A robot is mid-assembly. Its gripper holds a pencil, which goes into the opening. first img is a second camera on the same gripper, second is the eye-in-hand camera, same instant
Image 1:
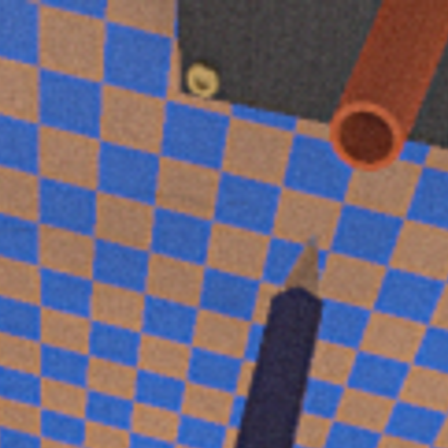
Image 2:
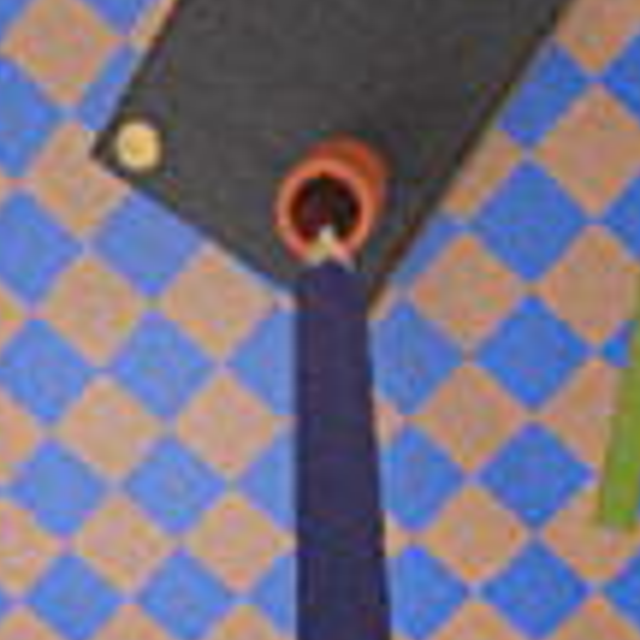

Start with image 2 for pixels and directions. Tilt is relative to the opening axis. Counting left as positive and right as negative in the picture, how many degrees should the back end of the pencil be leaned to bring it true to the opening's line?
5°
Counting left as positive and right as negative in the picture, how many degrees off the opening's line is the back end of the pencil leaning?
-5°
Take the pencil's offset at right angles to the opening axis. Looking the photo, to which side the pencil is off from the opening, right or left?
Right
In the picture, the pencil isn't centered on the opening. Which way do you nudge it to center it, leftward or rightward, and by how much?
Leftward, 2 mm
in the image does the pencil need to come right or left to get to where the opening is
left
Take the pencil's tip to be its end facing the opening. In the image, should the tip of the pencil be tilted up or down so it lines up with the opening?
down
